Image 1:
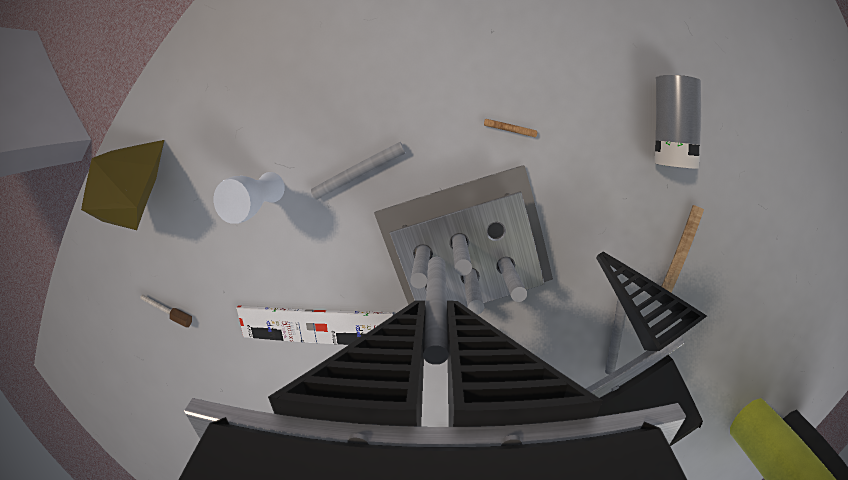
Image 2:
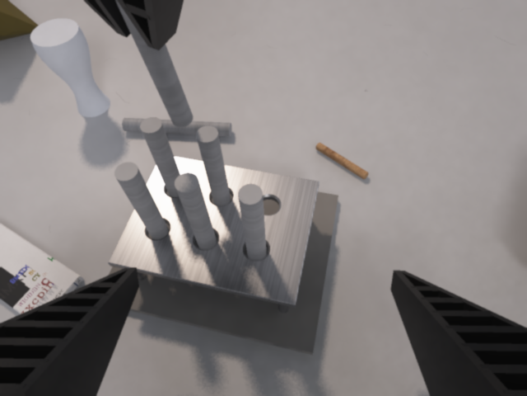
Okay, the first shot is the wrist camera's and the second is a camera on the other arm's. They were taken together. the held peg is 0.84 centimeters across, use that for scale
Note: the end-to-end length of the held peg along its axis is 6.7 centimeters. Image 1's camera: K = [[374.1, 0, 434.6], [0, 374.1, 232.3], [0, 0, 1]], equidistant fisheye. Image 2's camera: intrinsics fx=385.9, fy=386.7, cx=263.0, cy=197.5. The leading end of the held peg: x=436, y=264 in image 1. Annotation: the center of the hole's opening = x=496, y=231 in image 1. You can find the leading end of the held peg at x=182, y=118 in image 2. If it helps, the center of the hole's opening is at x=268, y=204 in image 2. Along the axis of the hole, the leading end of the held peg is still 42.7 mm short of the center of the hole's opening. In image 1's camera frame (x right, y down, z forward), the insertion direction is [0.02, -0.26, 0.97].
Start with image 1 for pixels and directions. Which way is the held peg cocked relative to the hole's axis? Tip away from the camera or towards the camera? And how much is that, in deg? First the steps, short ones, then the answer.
Tip at x=436, y=264
50 mm back along its center line: x=436, y=324
If it were straight, that would be at x=434, y=311
The difference has a component of 13.5 px away from the camera
At about 2.44 px/mm, that's 13.5 / 2.44 = 5.5 mm
Its back end leans asin(5.5 / 50) = 6° that way, so its tip points towards the camera
So: Towards, 6°
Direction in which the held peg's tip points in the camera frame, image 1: [0.01, -0.37, 0.93]
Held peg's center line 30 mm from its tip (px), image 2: x=157, y=59
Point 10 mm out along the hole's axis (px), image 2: x=268, y=192
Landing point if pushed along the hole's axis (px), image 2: x=201, y=182
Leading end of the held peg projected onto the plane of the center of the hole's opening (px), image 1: x=437, y=239

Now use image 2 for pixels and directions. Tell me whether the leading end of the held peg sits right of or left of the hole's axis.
Left

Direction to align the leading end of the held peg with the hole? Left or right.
Right
